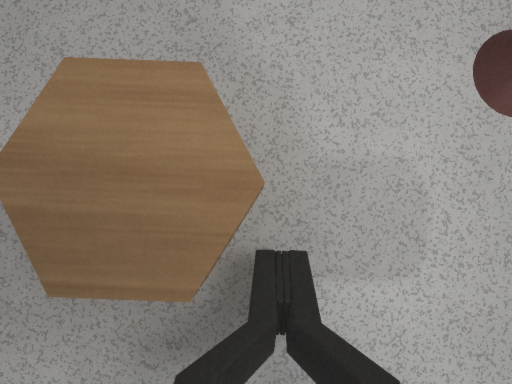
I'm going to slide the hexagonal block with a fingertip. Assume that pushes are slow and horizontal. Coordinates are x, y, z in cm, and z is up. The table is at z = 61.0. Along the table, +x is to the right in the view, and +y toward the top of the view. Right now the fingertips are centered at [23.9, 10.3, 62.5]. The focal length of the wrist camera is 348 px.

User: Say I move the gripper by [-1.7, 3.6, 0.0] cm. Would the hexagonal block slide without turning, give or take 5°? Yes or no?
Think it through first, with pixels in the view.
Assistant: The push goes from [279, 269] to [235, 175].
In the view, it goes mostly up.
The center of mass is at [145, 182]. Projected to the push's height, it's at [149, 183].
The push's line passes right of the center of mass.
Pushing up, right of the center of mass, turns it counterclockwise.
Answer: No
